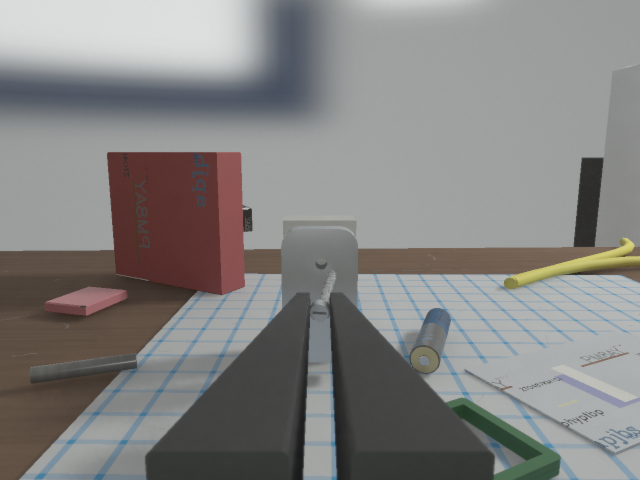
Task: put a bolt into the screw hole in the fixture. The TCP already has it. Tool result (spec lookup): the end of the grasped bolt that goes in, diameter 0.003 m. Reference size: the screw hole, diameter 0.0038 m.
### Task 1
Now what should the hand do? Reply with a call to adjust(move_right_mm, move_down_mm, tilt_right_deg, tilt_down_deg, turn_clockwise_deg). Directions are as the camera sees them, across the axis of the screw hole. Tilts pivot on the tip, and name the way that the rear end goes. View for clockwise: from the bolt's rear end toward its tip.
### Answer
adjust(-3.6, -3.3, 9, -10, 0)
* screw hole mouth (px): (321, 263)
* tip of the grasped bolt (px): (332, 274)
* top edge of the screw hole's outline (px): (321, 258)
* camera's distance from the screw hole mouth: 15.6 cm
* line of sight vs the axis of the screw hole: 13°
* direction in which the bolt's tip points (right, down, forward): [0.16, -0.34, 0.93]
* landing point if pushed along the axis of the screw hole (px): (332, 273)
